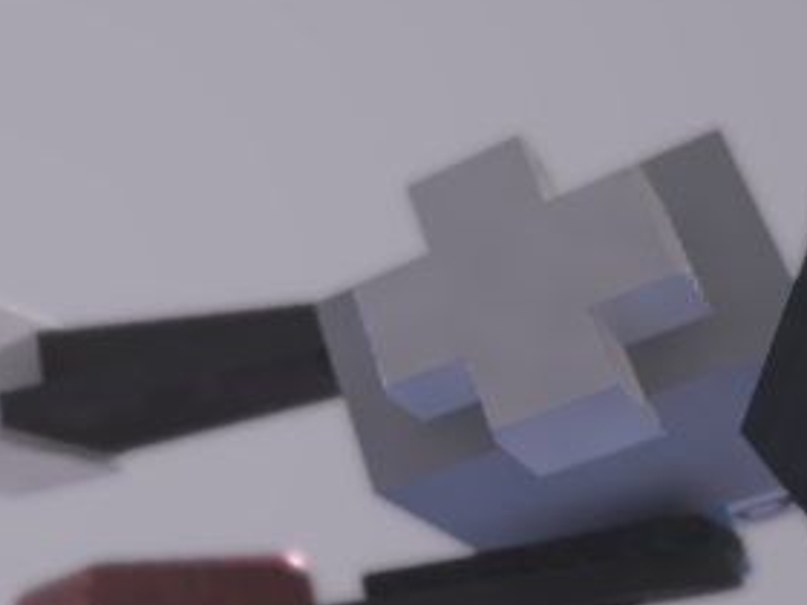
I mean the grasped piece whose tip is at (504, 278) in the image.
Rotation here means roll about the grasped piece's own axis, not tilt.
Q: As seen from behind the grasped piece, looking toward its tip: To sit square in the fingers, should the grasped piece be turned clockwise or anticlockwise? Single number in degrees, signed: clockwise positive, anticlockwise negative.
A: -8
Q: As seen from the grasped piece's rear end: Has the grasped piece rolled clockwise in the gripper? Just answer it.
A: yes
